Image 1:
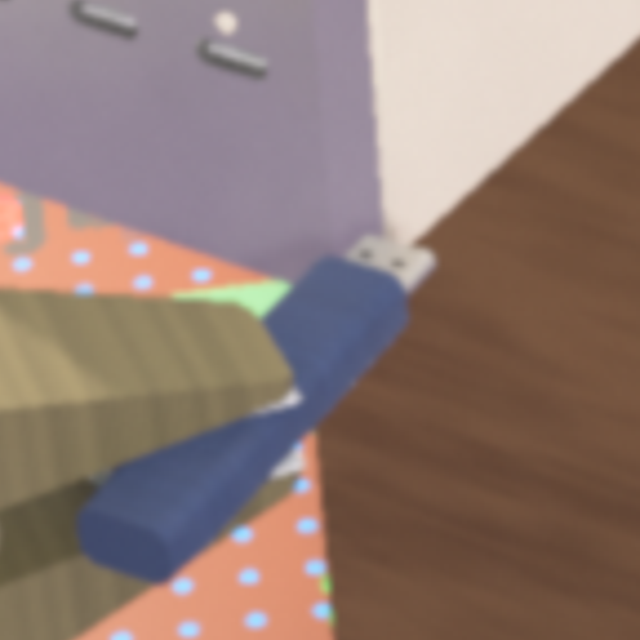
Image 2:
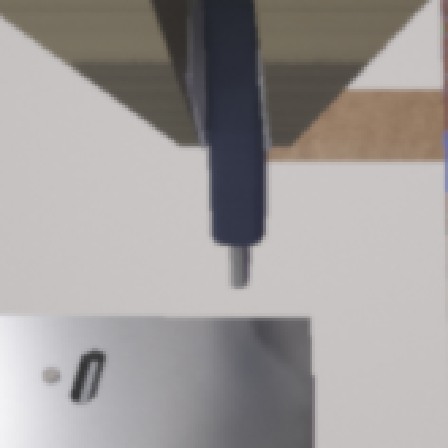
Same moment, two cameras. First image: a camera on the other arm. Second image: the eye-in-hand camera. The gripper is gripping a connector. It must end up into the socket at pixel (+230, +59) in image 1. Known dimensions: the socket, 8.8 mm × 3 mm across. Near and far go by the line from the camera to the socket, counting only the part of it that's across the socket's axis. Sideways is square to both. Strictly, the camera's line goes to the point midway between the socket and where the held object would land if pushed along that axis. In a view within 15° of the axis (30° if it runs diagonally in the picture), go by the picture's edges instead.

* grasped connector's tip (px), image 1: x=399, y=251
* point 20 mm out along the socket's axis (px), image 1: x=105, y=157
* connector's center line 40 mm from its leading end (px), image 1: x=178, y=488
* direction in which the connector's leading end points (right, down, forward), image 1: [0.47, -0.48, 0.74]
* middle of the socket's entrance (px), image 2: x=88, y=375
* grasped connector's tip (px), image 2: x=240, y=272
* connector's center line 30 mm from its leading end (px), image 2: x=236, y=59
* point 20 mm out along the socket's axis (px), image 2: x=68, y=232
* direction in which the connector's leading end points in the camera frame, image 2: [0.00, 0.91, 0.41]
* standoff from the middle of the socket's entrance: 0 mm
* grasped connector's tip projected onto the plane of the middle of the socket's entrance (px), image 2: x=240, y=275
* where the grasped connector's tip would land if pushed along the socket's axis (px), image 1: x=401, y=249
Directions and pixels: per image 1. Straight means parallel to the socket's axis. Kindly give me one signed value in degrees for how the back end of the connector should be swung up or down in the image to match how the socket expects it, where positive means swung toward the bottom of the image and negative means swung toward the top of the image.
-3°
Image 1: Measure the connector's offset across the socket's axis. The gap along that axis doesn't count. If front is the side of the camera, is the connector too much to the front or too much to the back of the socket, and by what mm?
Too much to the front, 1 mm.
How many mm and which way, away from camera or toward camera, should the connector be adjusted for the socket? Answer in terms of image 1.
1 mm away from the camera.
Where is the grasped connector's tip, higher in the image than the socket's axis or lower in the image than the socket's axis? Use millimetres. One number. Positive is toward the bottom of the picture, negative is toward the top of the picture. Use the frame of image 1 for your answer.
25
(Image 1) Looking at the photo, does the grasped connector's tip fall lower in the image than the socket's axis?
yes
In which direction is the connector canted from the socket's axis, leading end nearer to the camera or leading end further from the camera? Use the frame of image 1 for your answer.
further
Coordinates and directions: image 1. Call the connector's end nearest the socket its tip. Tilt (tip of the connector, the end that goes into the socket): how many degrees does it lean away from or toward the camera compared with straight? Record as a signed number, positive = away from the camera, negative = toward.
3°
